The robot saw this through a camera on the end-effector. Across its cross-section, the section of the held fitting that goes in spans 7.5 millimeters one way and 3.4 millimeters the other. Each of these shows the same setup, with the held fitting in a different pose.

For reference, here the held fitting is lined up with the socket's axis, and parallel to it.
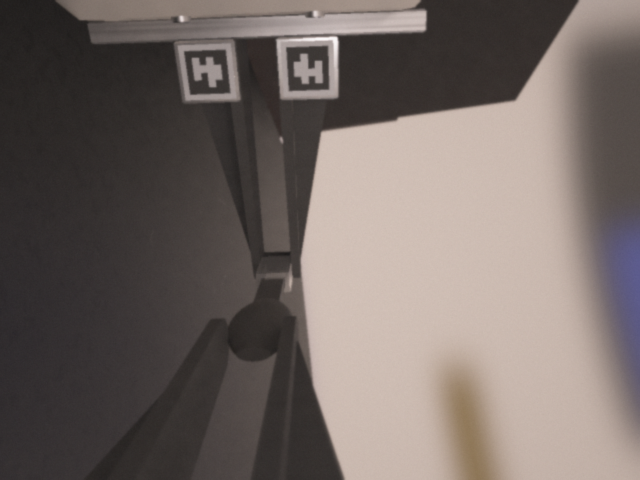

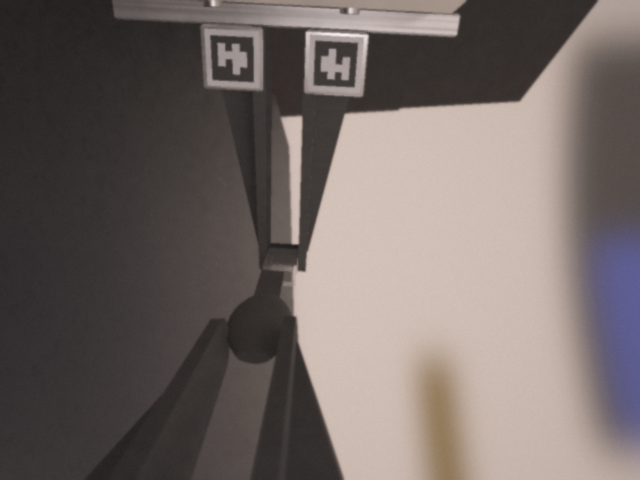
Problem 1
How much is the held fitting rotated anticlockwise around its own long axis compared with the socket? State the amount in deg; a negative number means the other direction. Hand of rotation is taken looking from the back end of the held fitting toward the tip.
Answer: -3
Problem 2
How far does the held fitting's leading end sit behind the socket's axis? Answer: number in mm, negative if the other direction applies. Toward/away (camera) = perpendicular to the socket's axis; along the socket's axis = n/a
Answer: -0.2
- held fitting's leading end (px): (272, 274)
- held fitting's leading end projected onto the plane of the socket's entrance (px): (273, 273)
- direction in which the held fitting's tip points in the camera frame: [0.01, -0.34, 0.94]
